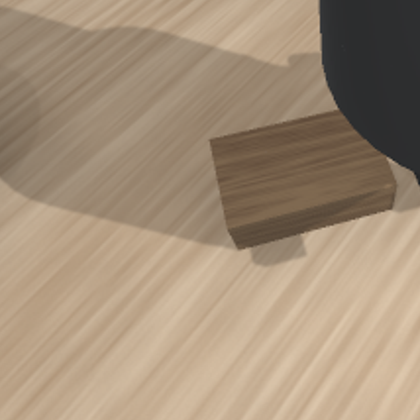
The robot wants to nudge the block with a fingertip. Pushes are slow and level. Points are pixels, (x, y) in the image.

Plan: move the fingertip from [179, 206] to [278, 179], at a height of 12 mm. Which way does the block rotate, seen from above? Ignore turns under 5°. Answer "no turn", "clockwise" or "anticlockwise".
no turn

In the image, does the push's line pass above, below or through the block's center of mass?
Through it

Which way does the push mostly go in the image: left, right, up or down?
right
